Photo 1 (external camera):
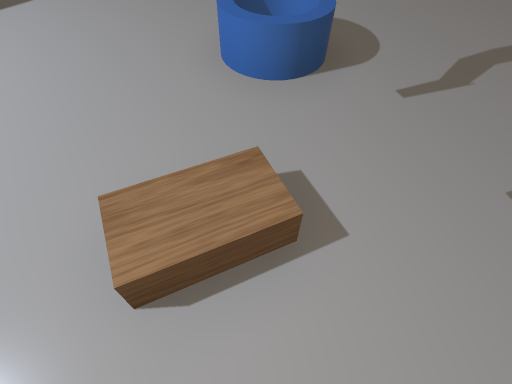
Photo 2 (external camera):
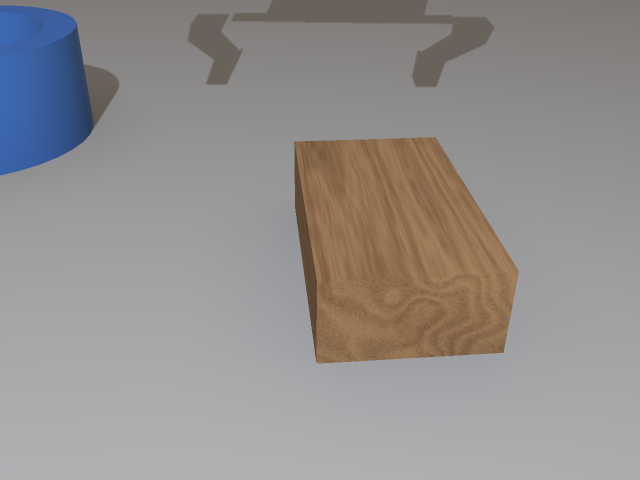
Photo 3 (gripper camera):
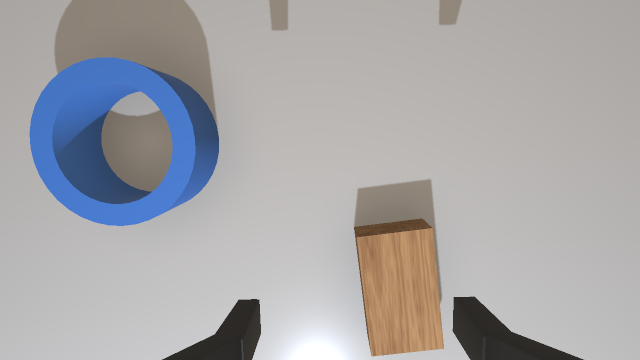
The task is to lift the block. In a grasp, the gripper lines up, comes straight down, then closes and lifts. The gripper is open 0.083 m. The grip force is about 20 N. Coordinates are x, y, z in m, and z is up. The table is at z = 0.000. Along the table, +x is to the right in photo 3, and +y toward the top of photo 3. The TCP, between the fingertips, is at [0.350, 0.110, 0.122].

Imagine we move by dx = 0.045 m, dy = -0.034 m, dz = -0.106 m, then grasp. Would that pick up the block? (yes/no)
yes

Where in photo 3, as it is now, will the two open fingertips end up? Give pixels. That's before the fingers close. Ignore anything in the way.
[349, 285] and [462, 284]
